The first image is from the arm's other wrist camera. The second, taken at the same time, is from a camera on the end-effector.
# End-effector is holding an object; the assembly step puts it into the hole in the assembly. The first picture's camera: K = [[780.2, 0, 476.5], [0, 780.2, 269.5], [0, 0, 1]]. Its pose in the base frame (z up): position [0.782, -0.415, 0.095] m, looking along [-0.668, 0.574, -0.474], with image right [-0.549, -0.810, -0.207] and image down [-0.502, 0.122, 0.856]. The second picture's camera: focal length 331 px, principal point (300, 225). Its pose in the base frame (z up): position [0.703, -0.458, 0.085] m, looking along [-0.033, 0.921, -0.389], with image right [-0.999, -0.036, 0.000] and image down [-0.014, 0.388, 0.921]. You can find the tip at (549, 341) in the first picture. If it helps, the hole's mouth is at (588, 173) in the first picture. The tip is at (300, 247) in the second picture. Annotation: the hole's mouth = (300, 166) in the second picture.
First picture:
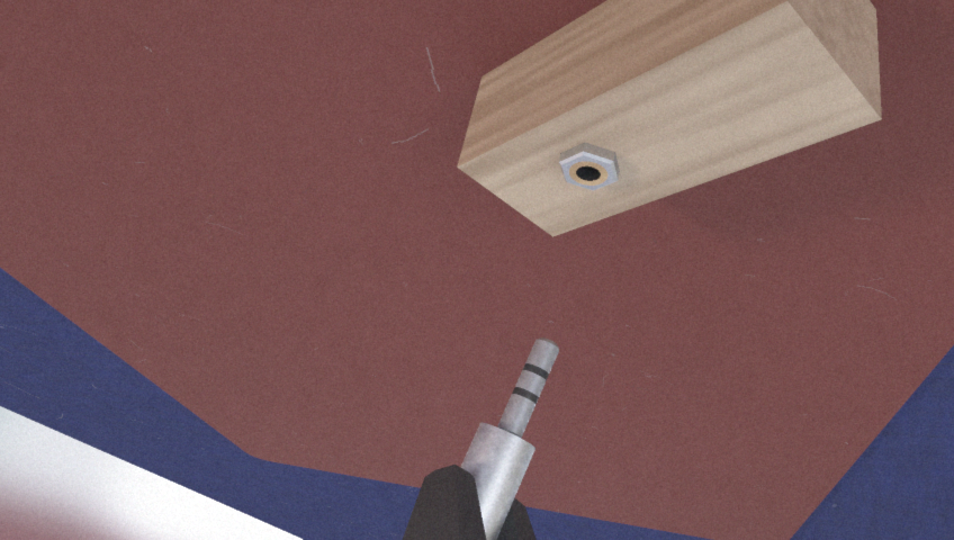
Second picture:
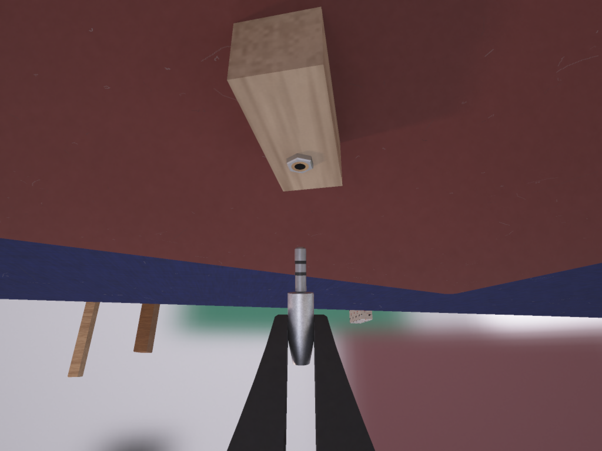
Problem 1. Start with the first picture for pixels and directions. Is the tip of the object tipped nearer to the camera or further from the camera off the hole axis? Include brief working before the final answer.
If it were straight, the object would be seen about 66° from end-on
It's seen about 76° from end-on
Its rear end leans 76 - 66 = 10° further from the camera, so its tip points nearer to the camera
Answer: Nearer
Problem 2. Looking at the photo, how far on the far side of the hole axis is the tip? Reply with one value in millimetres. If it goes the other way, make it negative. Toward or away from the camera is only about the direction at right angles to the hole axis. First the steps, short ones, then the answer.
The first picture: tip at (549, 341), hole at (588, 173)
The second picture: tip at (300, 247), hole at (300, 166)
Let g be the gap along the axis, d the offset away from the first picture's camera, and s the offset to the right in the first picture
s ≈ -1.3 mm
In the first picture it looks 23.4 mm out along the axis: 0.8 g + 0.6 d = 23.4
In the second picture it looks 0.2 mm across the axis (right is positive): 0.82 d + 0.58 s = 0.2
Solving: g = 28.4 mm, d = 1.2 mm
Answer: 1.2
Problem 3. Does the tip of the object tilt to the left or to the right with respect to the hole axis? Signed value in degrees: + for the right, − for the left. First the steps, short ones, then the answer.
Tip at (549, 341)
20 mm back along its center line: (489, 478)
If it were straight, that would be at (523, 485)
The difference has a component of 35.4 px to the left
At about 7.85 px/mm, that's 35.4 / 7.85 = 4.5 mm
Its rear end leans asin(4.5 / 20) = 13° that way, so its tip points to the right
Answer: 13
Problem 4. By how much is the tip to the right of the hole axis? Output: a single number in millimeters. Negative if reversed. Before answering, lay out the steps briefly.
Tip at (549, 341), hole at (588, 173)
Gap along the axis ≈ 28.4 mm
Pushed straight in, it lands at (579, 176)
Its miss has a component of 8.6 px to the left
Scale that way ≈ 6.54 px/mm
Offset = 8.6 / 6.54 = 1.3 mm
Answer: -1.3
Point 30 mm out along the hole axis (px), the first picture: (557, 350)
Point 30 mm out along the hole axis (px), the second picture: (299, 250)
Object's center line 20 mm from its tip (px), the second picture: (300, 312)
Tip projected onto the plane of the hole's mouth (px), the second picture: (300, 169)
